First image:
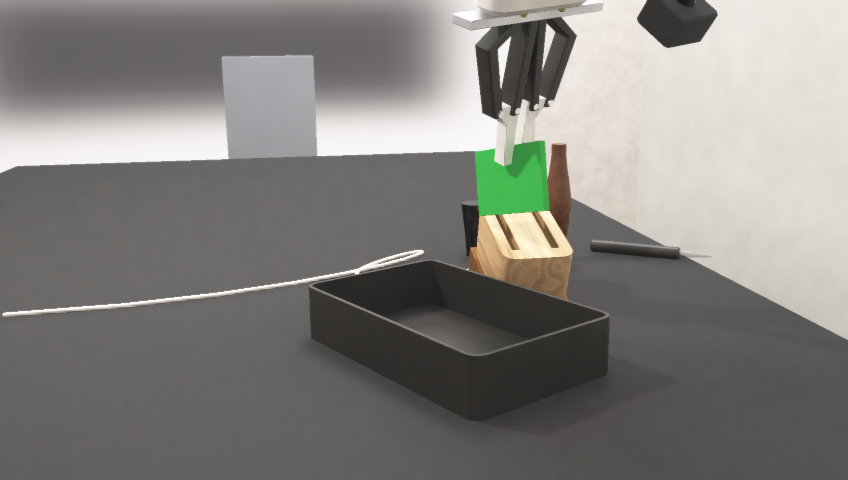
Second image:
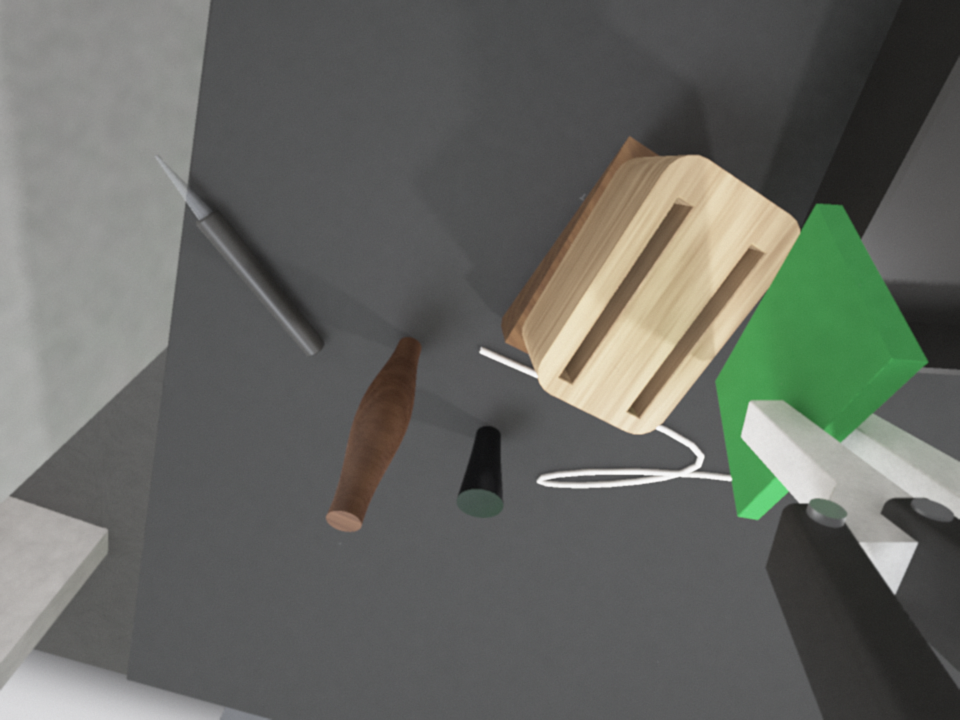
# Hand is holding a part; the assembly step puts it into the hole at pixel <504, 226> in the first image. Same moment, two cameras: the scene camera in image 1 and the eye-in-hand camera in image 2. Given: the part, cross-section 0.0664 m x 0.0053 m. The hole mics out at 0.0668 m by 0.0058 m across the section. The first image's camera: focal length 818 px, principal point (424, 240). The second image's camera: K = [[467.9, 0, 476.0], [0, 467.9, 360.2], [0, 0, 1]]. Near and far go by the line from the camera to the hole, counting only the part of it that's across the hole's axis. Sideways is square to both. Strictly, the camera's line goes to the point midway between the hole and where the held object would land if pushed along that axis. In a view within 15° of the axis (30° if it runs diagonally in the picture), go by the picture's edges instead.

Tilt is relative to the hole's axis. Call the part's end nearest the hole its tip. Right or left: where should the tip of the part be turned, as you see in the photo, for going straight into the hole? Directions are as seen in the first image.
left
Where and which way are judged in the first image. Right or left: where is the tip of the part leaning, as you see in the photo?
right
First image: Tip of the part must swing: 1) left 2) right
1
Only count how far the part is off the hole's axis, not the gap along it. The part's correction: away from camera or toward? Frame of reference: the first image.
Away from the camera.
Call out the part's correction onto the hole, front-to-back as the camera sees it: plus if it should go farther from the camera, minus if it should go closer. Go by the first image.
+17.3 mm
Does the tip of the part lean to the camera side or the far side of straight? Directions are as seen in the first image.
It leans to the camera side, by 28.8°.
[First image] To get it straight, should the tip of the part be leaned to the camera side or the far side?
Lean it 28.8° to the far side.
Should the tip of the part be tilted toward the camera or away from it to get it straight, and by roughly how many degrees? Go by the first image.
Away from the camera, 28.8°
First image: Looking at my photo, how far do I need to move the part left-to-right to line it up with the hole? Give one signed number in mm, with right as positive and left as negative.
-4.9 mm
